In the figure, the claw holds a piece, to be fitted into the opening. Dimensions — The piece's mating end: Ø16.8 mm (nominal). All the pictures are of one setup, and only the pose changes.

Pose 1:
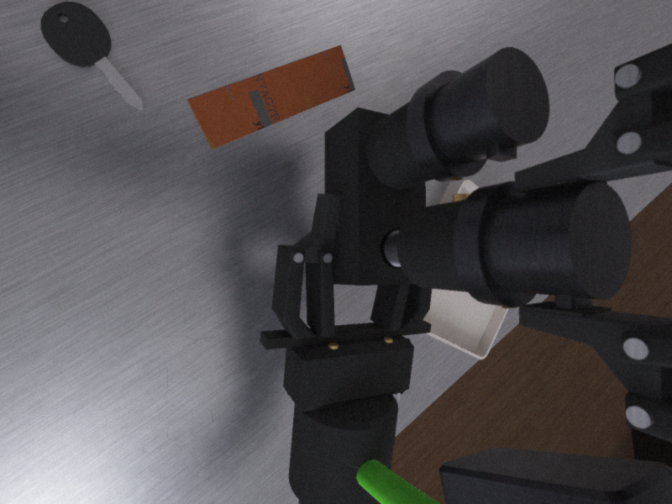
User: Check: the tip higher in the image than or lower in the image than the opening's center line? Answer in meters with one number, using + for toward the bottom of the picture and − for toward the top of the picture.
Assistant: -0.0001

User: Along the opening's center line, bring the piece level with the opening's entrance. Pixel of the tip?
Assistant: (397, 248)

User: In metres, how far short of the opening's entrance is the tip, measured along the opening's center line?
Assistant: 0.0004 m

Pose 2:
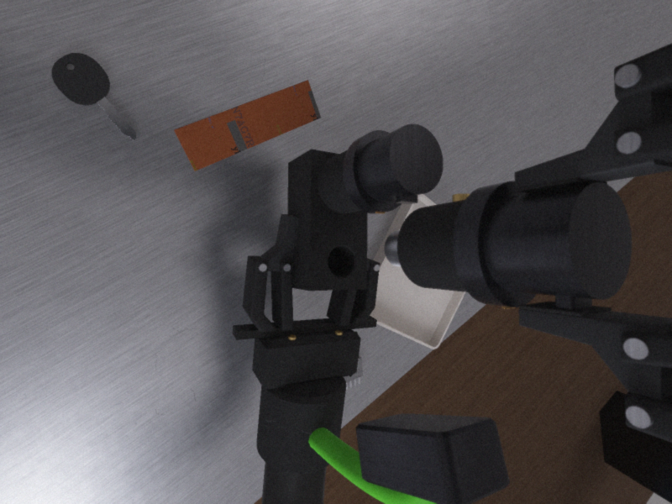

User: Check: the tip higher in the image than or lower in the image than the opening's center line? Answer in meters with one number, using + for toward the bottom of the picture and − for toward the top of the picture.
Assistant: -0.0063

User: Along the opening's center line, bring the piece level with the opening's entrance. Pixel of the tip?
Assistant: (341, 250)

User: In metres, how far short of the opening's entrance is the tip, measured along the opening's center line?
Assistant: 0.0521 m

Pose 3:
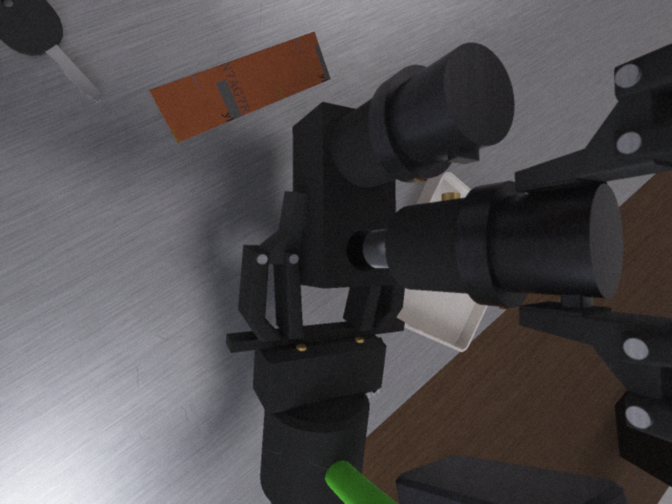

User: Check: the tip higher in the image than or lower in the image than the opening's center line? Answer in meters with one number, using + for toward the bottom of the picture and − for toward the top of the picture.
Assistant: -0.0002

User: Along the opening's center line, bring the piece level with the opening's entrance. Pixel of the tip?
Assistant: (369, 249)

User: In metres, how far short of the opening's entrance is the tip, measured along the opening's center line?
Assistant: 0.0045 m

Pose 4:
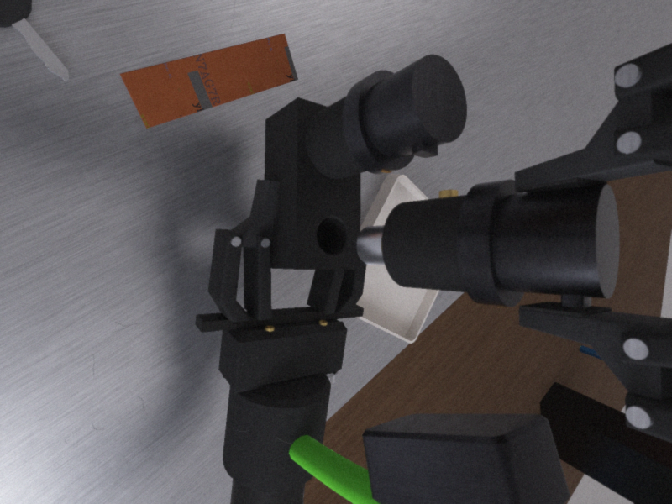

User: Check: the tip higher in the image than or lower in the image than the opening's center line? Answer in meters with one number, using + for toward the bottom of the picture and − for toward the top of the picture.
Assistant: 0.0057

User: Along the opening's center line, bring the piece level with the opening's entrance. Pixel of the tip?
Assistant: (333, 247)

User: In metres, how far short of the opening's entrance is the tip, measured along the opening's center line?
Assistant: 0.0258 m

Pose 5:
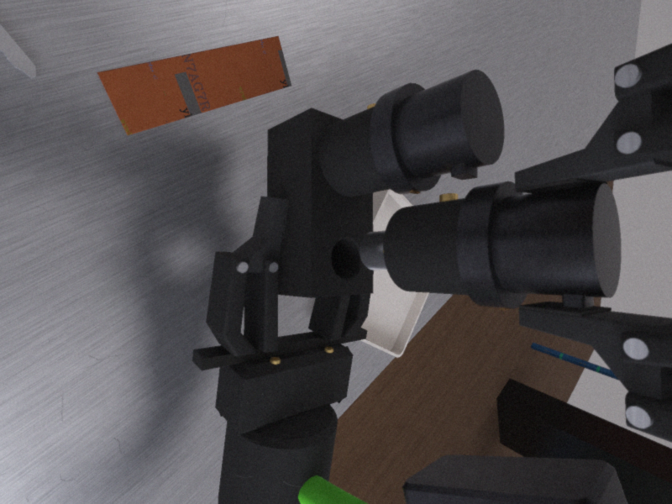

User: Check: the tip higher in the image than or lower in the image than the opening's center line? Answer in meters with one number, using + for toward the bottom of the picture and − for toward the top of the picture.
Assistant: -0.0031

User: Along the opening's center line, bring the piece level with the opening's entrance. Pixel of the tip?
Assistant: (354, 251)

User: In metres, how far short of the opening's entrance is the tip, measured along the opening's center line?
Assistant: 0.0108 m

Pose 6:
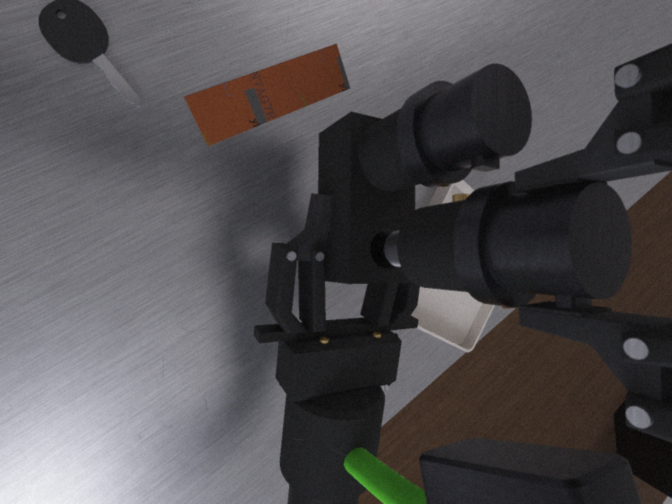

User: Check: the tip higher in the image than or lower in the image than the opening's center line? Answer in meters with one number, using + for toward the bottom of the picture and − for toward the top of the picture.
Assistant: 0.0000

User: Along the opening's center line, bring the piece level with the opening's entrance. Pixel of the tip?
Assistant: (386, 249)

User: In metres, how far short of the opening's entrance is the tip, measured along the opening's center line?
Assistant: 0.0088 m

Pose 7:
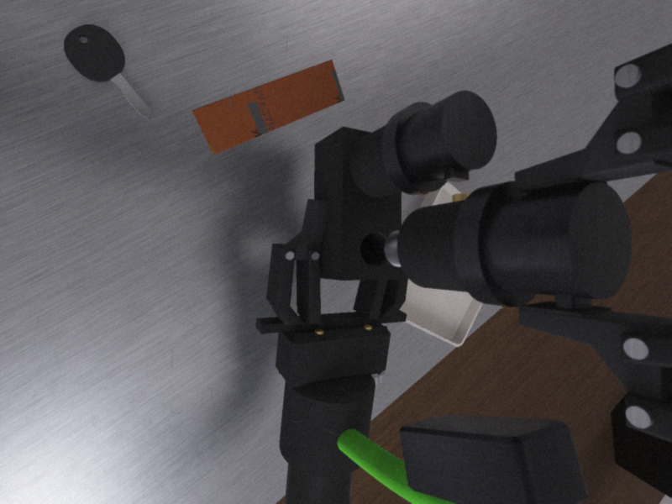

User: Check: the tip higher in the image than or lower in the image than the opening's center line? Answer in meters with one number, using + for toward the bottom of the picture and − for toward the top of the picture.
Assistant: 0.0001

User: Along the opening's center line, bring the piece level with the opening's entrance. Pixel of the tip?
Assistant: (364, 249)

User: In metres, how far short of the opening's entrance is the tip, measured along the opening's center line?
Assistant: 0.0287 m
